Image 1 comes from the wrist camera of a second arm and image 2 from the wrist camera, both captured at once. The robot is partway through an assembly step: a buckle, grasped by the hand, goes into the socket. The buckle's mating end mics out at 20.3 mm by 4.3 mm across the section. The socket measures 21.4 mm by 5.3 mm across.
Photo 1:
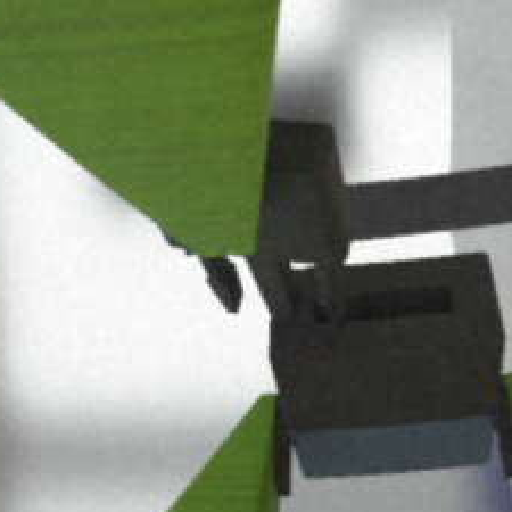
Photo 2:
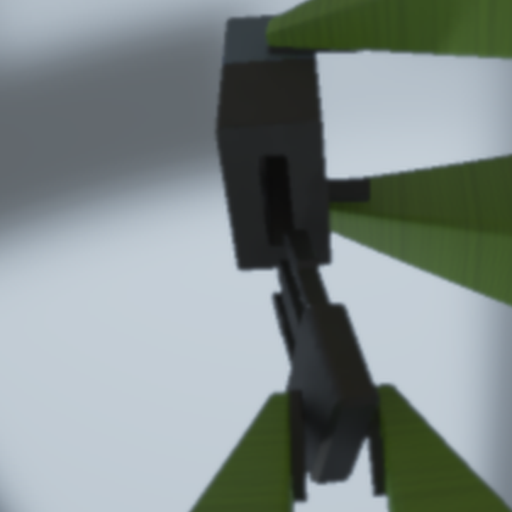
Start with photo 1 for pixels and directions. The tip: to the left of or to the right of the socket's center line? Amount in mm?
14.2 mm left

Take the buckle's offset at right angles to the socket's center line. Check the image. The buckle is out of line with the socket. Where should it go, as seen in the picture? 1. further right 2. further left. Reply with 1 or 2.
1

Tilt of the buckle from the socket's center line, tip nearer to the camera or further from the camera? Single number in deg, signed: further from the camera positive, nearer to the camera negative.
10

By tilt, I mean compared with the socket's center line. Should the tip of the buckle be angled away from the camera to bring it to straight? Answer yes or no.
no

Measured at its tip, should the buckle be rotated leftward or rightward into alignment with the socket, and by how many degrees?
Leftward, 3°

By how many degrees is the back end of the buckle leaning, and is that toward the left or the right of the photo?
3°, toward the left.

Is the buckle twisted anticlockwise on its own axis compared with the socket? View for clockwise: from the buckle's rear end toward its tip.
No

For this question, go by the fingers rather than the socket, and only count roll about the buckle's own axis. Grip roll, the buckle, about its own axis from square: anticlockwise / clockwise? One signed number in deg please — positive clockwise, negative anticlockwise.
13
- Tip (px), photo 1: [287, 308]
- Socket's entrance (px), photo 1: [383, 305]
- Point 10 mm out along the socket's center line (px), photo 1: [379, 262]
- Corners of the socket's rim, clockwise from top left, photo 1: [312, 296], [452, 284], [456, 311], [312, 324]
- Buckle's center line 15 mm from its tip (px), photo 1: [267, 259]
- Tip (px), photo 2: [288, 265]
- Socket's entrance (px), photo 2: [277, 202]
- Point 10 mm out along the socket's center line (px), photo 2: [277, 239]
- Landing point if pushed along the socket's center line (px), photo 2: [288, 258]
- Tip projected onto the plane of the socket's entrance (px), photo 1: [289, 315]
